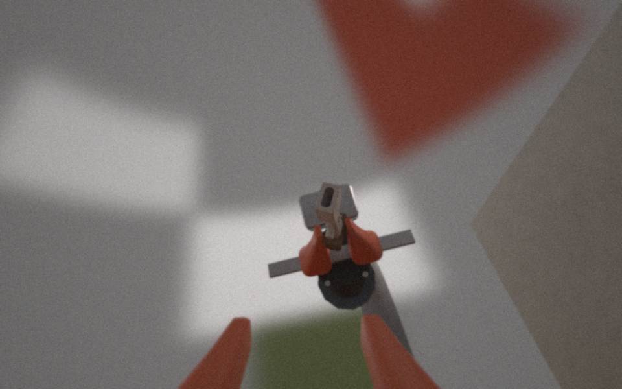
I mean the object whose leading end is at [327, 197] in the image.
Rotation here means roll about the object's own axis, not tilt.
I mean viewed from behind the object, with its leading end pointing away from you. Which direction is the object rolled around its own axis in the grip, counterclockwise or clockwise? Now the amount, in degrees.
28° counterclockwise
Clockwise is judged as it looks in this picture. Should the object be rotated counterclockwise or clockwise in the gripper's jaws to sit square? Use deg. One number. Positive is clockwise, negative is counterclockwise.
-28
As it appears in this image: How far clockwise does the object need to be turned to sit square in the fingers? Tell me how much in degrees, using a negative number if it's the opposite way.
-28
